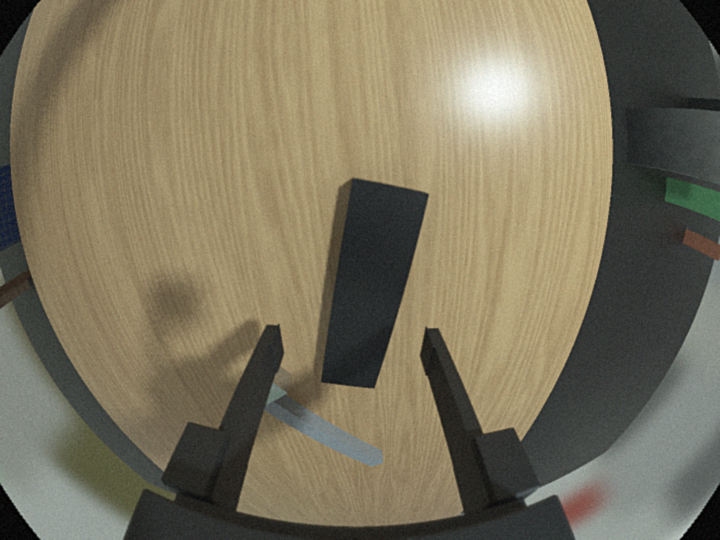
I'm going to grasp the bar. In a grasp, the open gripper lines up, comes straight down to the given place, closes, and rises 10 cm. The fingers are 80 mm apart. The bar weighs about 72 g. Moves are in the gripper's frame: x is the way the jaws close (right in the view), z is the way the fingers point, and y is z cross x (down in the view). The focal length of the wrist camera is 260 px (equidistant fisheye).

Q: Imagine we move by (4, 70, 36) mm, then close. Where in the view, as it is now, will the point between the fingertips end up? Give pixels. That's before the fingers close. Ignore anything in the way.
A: (355, 380)

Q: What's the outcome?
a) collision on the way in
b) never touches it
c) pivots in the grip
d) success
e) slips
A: d

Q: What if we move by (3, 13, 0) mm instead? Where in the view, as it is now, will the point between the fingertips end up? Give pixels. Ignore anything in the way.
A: (356, 359)

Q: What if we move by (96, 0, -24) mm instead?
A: (522, 361)
